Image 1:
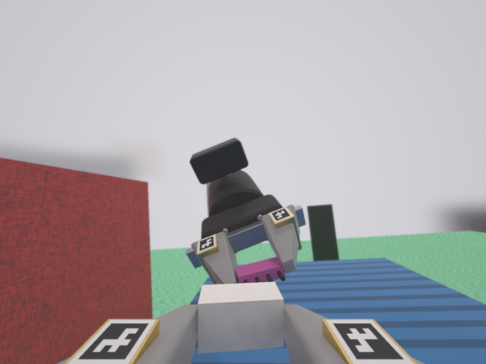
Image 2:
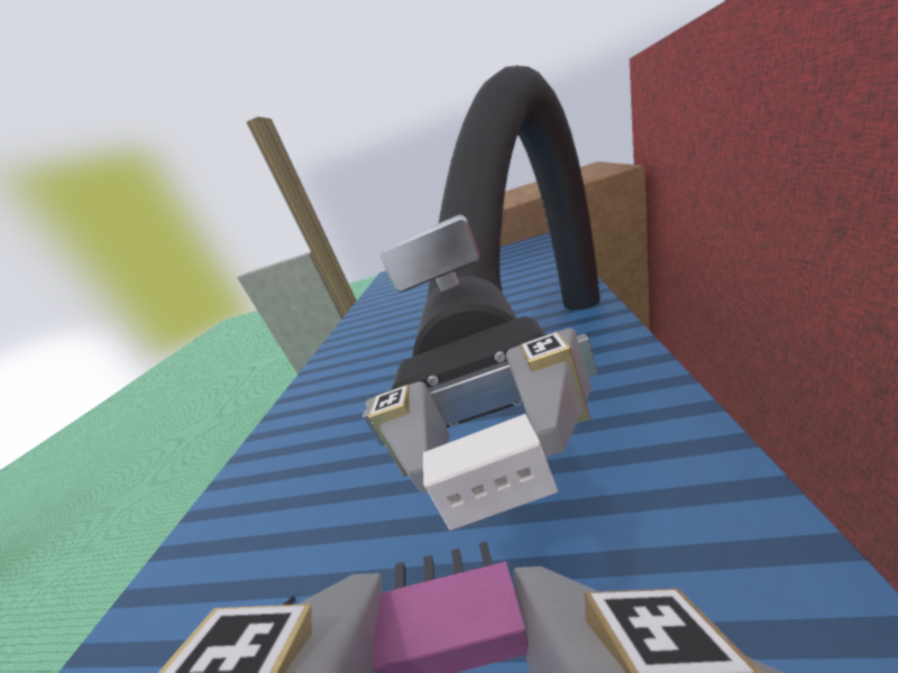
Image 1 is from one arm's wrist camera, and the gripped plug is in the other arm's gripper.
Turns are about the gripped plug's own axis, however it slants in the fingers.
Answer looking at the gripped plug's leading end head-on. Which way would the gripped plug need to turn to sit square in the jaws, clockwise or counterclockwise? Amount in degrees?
Counterclockwise, 10 degrees
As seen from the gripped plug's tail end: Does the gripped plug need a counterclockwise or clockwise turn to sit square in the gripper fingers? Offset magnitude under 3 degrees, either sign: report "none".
Clockwise
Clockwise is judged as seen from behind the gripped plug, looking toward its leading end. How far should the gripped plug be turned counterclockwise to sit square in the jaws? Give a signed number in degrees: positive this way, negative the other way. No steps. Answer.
-10
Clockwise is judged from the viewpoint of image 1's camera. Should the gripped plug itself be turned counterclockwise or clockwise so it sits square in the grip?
Counterclockwise
